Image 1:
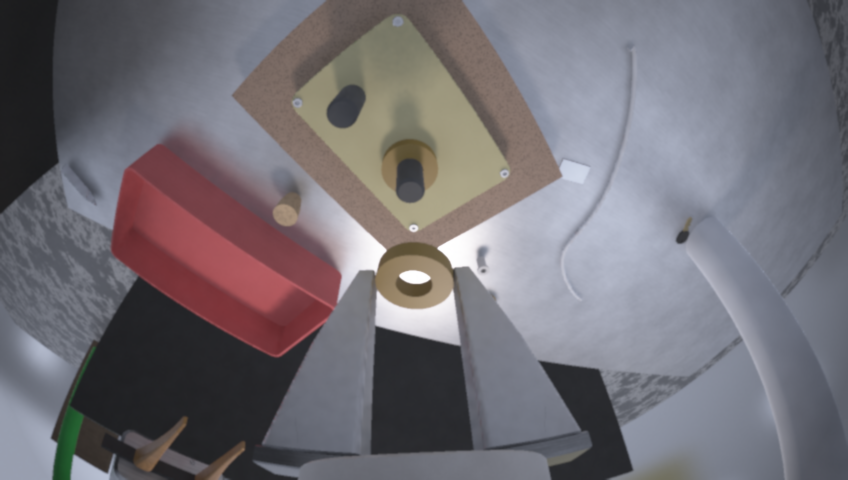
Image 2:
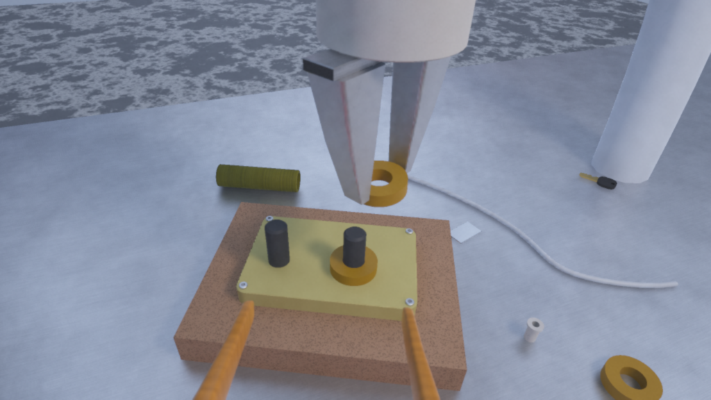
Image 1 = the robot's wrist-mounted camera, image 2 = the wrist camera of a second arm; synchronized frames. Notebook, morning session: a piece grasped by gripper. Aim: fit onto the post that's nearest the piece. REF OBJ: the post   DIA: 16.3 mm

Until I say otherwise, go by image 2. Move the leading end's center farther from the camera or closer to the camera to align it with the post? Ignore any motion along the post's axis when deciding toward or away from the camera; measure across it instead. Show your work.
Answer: Image 2: leading end at (378, 188), post at (355, 232)
Image 1: leading end at (415, 270), post at (410, 192)
Let g be the gap along the axis, d the offset away from image 2's camera, and s the offset to the right in image 2
s ≈ 13.7 mm
In image 2 it looks 27.7 mm out along the axis: 0.75 g + 0.66 d - 0.02 s = 27.7
In image 1 it looks 36.6 mm out along the axis: 0.5 g - 0.52 d + 0.69 s = 36.6
Solving: g = 45.1 mm, d = -8.9 mm
Final answer: Farther
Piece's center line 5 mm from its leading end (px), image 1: (414, 278)
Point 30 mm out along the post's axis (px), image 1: (411, 224)
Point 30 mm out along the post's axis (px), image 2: (356, 198)
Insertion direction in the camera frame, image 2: [-0.03, 0.79, 0.61]
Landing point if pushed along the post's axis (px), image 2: (374, 242)
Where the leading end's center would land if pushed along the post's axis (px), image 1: (413, 216)
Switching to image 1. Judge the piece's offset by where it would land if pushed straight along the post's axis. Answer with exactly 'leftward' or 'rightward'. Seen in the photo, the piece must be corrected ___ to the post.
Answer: leftward
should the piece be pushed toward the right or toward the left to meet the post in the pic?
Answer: toward the left
